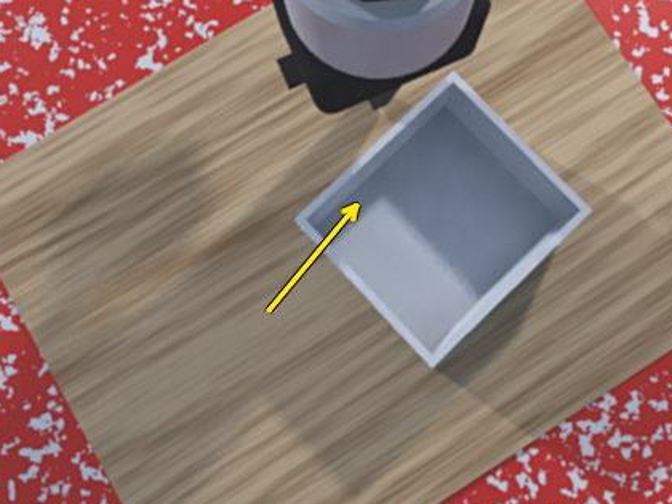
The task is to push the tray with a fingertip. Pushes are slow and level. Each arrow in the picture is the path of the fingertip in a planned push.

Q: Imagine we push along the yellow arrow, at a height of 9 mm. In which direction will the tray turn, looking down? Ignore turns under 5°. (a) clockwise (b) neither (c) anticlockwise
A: a
